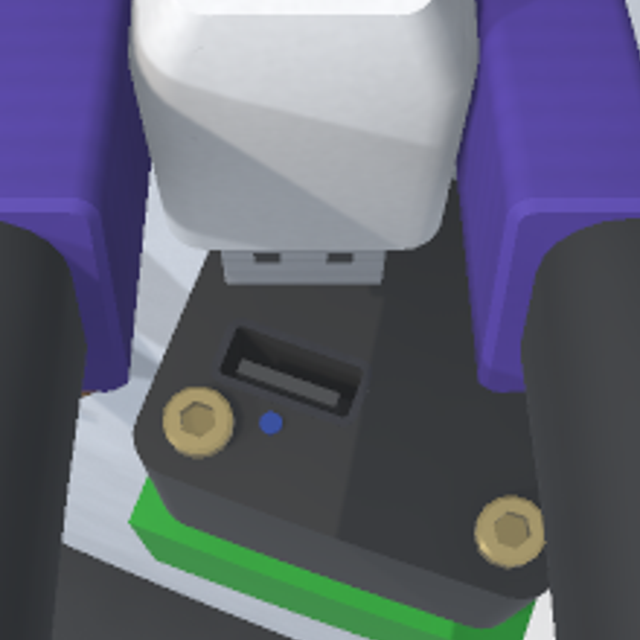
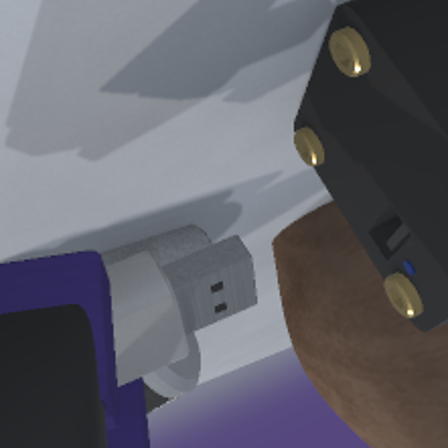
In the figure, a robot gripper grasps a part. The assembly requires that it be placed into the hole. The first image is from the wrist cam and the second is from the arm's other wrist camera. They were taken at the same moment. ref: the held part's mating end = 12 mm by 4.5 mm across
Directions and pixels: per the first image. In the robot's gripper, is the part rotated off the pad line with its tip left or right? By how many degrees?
0°
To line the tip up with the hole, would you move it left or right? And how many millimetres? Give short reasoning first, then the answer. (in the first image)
Tip at (303, 258), hole at (291, 371)
Gap along the axis ≈ 20.4 mm
Pushed straight in, it lands at (303, 340)
Its miss has a component of 12.4 px right
Scale that way ≈ 10.94 px/mm
Offset = 12.4 / 10.94 = 1.1 mm
Answer: 1.1 mm left
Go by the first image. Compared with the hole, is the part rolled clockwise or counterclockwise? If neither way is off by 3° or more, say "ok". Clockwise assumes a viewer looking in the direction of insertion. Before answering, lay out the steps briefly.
Across its tip, its midline runs from (226, 258) to (380, 258)
Matched to the hole, that would run from (231, 233) to (376, 283)
So it's rolled about 20° counterclockwise
Answer: Counterclockwise
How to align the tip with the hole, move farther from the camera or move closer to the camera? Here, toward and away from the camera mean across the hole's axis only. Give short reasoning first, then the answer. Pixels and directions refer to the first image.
The first image: tip at (303, 258), hole at (291, 371)
The second image: tip at (247, 269), hole at (388, 233)
Let g be the gap along the axis, d the offset away from the first image's camera, and s the offset to the right in the first image
s ≈ 1.1 mm
In the first image it looks 8.7 mm out along the axis: 0.29 g + 0.96 d - 0.02 s = 8.7
In the second image it looks 19.1 mm out along the axis: 0.93 g + 0.19 d - 0.32 s = 19.1
Solving: g = 20.3 mm, d = 2.9 mm
Answer: Closer
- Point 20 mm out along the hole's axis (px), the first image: (289, 296)
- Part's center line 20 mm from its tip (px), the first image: (303, 141)
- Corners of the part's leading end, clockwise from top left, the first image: (226, 231), (380, 231), (381, 285), (225, 285)
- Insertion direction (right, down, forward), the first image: [0.00, 0.45, 0.90]
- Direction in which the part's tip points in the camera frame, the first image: [0.00, 0.45, 0.90]
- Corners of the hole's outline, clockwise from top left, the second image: (390, 203), (412, 235), (387, 261), (368, 231)
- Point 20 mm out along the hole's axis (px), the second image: (261, 289)
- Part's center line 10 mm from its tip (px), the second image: (183, 297)
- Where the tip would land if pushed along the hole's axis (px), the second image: (376, 213)
